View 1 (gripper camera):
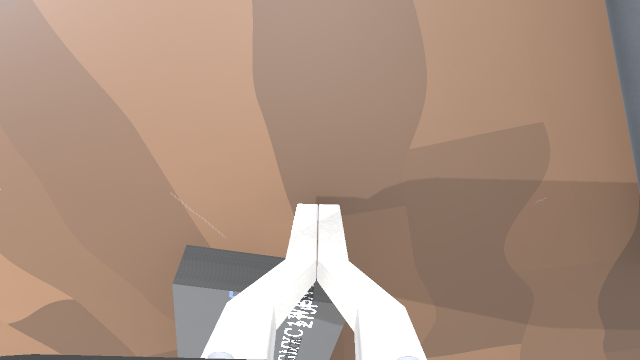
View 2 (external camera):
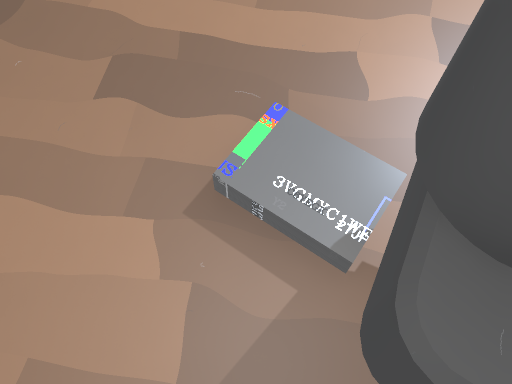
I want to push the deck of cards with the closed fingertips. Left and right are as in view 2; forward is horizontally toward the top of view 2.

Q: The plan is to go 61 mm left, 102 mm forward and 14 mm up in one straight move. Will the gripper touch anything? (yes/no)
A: yes
